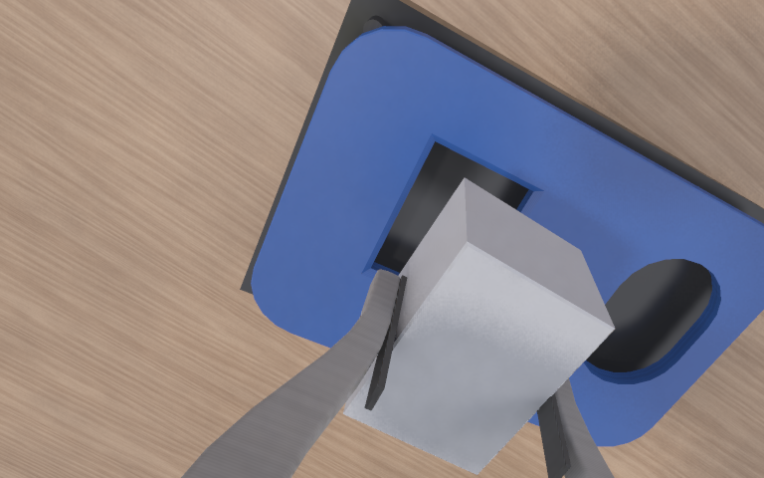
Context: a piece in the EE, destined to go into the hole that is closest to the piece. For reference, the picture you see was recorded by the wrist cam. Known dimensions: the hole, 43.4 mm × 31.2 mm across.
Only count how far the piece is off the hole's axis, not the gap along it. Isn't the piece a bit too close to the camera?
Yes
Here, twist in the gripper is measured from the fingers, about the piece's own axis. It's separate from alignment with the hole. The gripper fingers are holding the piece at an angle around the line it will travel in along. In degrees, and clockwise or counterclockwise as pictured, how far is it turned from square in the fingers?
5 degrees, clockwise
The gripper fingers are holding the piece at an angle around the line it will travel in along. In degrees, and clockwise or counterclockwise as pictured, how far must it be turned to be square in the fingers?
5 degrees, counterclockwise
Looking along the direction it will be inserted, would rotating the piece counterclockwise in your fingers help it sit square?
Yes
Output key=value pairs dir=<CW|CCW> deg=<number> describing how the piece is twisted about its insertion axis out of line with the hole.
dir=CW deg=5
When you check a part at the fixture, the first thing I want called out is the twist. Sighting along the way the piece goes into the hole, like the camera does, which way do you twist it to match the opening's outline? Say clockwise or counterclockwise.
counterclockwise
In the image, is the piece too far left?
No
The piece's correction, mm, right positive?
-3.8 mm
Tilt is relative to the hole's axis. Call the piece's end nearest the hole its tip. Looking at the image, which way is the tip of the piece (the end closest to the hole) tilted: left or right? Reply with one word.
right
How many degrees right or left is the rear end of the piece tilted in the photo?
2° left.
